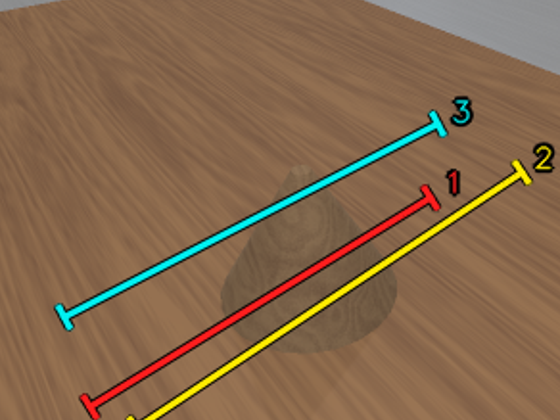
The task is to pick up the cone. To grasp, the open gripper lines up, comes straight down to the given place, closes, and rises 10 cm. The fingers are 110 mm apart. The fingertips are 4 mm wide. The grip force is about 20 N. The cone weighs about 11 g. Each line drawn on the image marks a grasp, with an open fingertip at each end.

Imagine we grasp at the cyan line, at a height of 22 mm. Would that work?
No
